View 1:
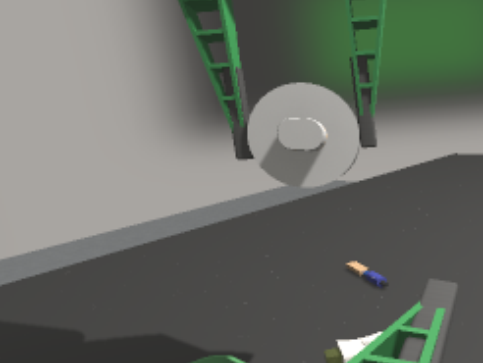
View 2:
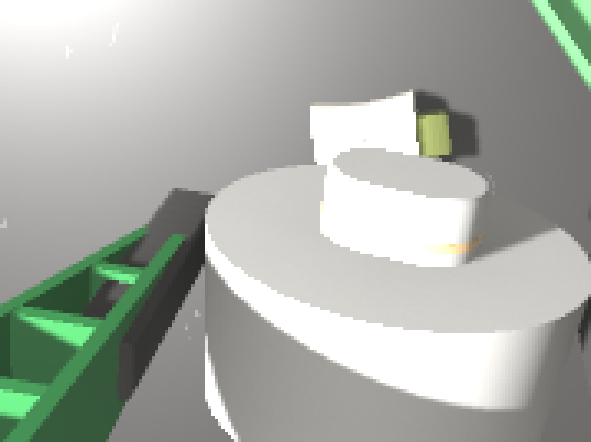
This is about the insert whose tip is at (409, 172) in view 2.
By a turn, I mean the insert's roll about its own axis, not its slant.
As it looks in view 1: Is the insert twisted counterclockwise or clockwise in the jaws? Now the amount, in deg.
8.3° clockwise
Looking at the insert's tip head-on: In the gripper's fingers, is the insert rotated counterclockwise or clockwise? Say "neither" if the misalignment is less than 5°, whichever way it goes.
Clockwise
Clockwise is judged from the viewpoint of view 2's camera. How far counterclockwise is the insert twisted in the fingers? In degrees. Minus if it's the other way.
-8.3
